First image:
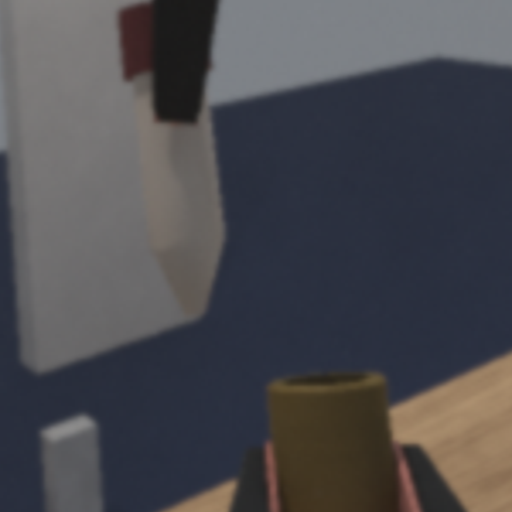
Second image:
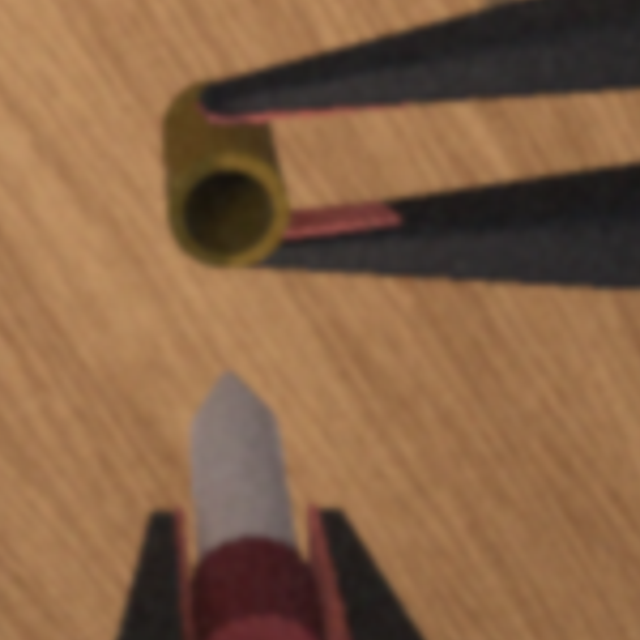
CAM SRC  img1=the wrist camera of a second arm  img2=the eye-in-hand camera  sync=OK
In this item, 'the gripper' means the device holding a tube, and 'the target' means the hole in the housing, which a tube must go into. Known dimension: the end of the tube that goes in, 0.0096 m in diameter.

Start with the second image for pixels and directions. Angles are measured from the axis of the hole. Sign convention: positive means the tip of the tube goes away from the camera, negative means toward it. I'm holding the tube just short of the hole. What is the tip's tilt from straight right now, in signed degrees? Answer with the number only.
-3
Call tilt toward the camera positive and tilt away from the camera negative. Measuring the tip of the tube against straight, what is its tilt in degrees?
+3°
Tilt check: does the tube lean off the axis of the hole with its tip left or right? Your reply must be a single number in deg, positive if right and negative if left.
1
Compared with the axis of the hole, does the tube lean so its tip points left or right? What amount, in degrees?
right, 1 deg
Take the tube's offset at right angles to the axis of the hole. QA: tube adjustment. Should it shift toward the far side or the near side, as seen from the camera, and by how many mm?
Near side, 15.2 mm
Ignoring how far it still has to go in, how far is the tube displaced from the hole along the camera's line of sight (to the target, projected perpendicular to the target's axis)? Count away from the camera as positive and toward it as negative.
+15.2 mm
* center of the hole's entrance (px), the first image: (326, 379)
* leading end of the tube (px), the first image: (194, 314)
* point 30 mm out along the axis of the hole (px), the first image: (302, 126)
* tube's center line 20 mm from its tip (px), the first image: (176, 148)
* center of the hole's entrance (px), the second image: (228, 212)
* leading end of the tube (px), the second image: (228, 380)
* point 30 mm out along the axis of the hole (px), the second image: (251, 364)
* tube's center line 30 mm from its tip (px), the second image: (252, 596)
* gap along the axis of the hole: 8.4 mm
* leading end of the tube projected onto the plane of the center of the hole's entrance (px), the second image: (223, 337)
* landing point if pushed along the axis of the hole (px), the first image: (199, 390)
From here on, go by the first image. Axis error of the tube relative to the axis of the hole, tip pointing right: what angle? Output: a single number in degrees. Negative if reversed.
3
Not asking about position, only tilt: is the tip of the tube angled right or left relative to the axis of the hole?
right
